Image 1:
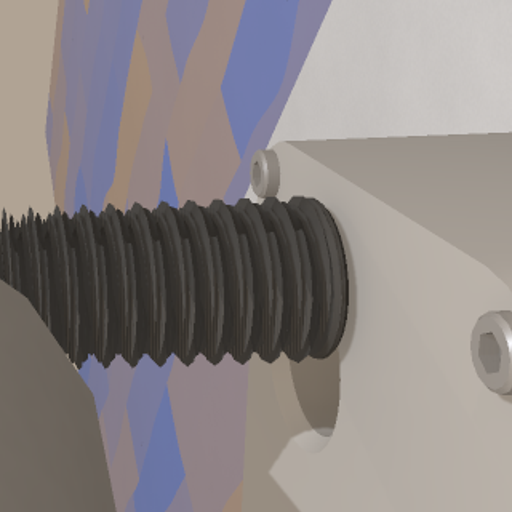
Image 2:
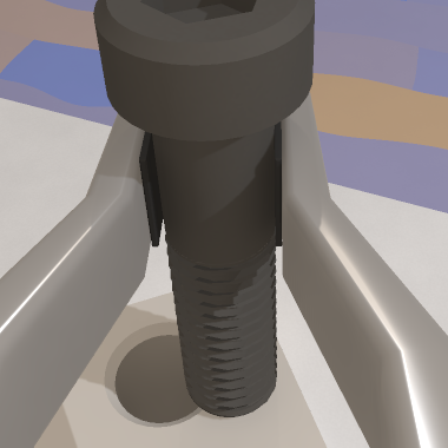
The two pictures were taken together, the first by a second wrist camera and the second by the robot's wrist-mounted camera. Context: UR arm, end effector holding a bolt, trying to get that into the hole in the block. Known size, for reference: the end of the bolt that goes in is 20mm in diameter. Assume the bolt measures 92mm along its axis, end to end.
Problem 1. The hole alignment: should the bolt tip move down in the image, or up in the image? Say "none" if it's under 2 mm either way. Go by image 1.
down
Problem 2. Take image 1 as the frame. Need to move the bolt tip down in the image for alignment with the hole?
yes
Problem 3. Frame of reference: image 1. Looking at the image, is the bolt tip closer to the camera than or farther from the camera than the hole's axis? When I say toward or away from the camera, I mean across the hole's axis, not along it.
closer
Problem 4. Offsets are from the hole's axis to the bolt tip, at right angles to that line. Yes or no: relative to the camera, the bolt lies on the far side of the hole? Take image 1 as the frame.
No
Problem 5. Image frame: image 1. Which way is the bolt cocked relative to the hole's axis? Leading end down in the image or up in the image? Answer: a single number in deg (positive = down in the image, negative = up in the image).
-0.2
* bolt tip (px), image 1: [318, 277]
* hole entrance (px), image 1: [300, 353]
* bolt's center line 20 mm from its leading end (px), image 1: [149, 283]
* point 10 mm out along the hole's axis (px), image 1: [222, 355]
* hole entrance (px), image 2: [163, 371]
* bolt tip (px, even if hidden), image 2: [231, 376]
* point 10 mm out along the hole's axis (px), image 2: [159, 343]
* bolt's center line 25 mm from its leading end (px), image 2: [225, 300]
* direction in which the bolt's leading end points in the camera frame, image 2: [0.02, 0.80, 0.60]
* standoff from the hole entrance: 1.2 mm
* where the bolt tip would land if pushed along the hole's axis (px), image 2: [231, 379]
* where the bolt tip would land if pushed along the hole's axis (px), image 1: [328, 277]
